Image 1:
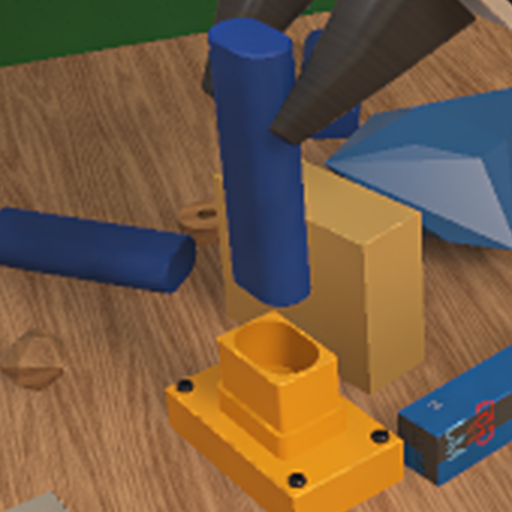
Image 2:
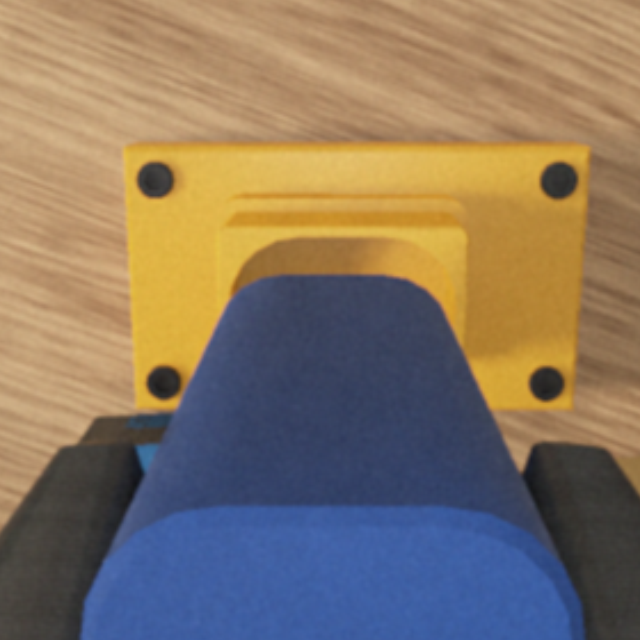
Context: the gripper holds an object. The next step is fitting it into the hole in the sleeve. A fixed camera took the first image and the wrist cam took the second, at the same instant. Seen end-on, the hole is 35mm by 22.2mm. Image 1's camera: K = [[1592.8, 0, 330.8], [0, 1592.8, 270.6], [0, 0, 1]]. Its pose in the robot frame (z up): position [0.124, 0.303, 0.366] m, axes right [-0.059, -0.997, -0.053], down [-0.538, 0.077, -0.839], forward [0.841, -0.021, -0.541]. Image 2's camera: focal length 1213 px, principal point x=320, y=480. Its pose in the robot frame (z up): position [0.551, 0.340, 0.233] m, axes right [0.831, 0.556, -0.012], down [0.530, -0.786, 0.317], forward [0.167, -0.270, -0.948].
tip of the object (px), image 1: x=271, y=285
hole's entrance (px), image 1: x=276, y=346
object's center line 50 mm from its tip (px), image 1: x=260, y=153
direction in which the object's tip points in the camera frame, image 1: [0.05, 0.84, 0.54]
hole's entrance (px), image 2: x=342, y=310
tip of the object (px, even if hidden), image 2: x=333, y=344
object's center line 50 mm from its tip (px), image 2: x=333, y=457
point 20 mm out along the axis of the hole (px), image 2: x=342, y=337
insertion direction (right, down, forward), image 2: [0.01, -0.32, 0.95]
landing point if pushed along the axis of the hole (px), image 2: x=333, y=307
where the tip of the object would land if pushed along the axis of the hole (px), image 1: x=277, y=348
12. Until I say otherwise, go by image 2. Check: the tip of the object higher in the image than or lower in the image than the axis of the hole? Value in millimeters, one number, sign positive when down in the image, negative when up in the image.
-0.4
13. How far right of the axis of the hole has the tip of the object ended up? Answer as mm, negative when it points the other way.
-1.3
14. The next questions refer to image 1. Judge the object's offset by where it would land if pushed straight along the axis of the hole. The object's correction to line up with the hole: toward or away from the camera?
Away
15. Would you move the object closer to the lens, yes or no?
No
